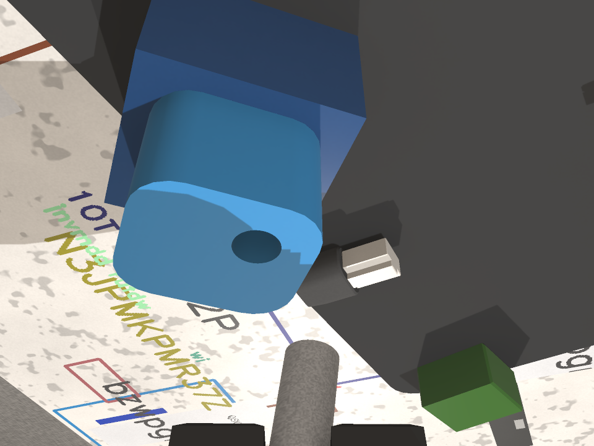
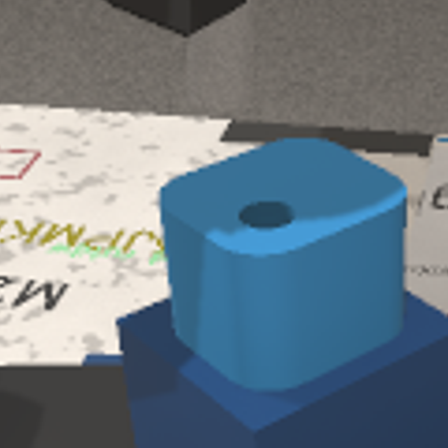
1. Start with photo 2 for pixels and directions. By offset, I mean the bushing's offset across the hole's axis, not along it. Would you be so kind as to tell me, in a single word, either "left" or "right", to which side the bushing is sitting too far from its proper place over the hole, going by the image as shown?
left

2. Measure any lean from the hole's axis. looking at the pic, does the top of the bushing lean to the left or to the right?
right

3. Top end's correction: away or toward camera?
toward

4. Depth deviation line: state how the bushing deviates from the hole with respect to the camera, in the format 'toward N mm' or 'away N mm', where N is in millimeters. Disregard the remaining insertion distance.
toward 8.3 mm
